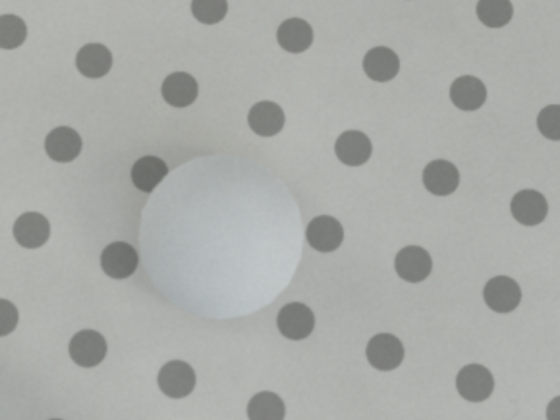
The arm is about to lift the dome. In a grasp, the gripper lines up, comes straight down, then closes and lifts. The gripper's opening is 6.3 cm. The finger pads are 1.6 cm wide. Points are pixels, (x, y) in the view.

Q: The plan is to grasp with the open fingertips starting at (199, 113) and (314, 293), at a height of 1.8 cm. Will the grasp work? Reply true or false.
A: false
